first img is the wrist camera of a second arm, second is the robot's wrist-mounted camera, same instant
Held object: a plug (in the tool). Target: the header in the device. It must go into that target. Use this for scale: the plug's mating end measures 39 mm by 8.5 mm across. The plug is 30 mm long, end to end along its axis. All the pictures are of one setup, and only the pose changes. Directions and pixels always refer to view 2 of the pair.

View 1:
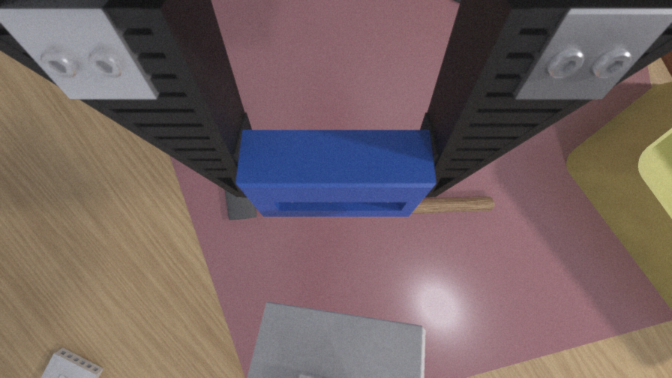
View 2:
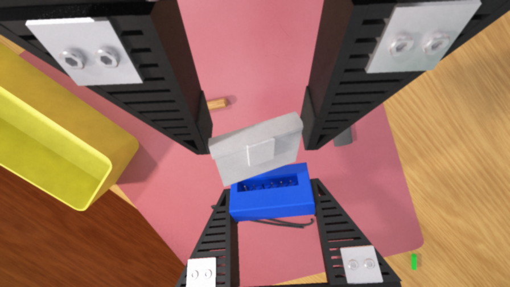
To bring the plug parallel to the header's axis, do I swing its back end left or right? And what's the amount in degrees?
8 deg left

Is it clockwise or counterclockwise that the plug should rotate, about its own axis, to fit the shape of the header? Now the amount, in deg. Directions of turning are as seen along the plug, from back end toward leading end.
19 deg clockwise

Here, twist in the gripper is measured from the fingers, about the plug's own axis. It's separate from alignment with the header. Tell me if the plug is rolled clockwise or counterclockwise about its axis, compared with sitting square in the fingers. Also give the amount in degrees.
19 deg counterclockwise
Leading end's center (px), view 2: (257, 167)
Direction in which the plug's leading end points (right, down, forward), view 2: [0.03, 0.57, 0.82]

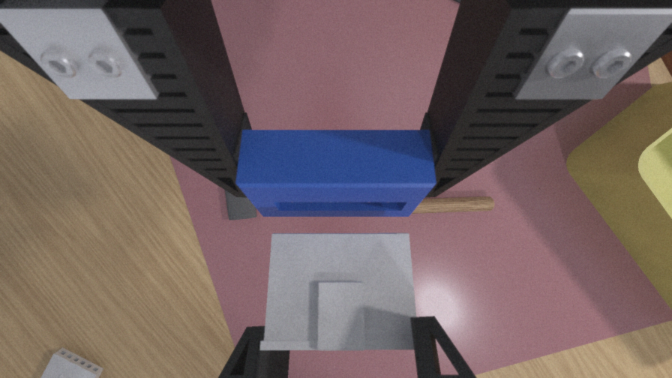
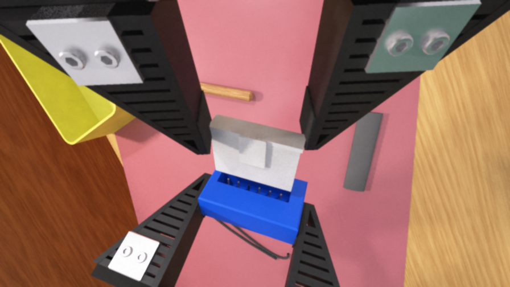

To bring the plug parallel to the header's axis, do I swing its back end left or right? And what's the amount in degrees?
0 deg

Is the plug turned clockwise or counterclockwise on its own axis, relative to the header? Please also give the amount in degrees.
0 deg

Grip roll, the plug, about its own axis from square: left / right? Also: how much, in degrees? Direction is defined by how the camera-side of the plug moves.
20 deg left
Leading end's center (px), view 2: (254, 174)
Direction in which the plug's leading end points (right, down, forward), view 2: [-0.03, 0.71, 0.71]

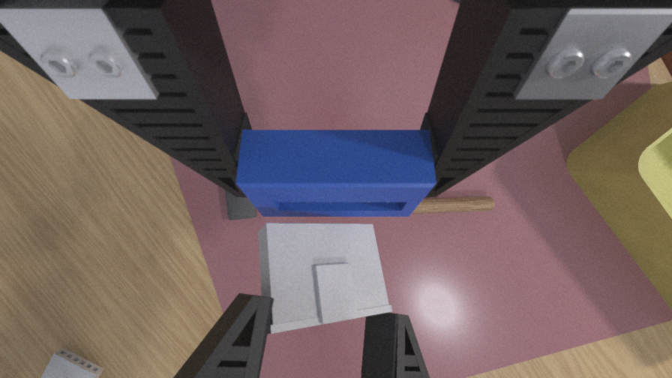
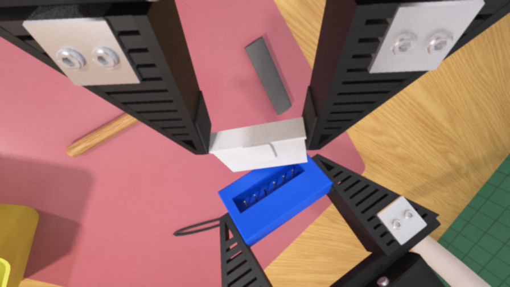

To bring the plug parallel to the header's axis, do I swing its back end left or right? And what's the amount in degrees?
8 deg right

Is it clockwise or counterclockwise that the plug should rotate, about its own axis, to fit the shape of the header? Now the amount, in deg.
30 deg counterclockwise

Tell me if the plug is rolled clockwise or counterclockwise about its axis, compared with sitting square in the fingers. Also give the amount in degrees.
1 deg counterclockwise
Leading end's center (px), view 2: (268, 159)
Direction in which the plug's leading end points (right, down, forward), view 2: [0.25, 0.41, 0.88]
